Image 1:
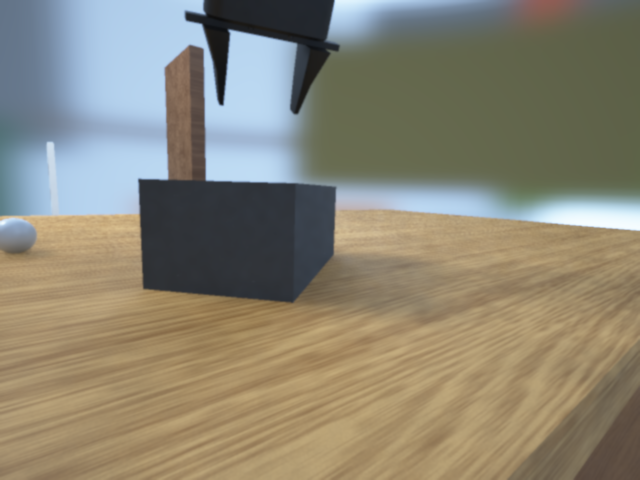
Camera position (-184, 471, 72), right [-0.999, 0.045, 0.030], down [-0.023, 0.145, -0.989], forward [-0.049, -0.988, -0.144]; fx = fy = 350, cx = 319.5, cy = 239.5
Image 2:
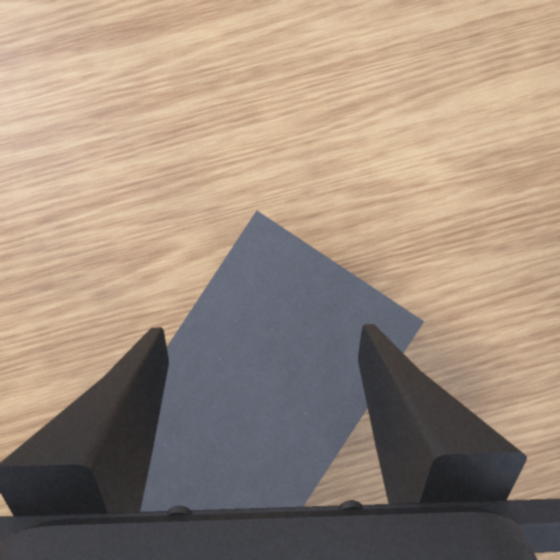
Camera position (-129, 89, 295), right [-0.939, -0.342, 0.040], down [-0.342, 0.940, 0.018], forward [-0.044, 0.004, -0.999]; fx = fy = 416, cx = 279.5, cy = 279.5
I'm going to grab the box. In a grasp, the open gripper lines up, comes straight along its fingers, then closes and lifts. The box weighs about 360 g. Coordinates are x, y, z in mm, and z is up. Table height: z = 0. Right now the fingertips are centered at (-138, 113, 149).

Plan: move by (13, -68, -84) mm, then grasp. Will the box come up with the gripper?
No.

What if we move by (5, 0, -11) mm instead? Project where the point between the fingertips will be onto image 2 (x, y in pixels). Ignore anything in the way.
(251, 334)
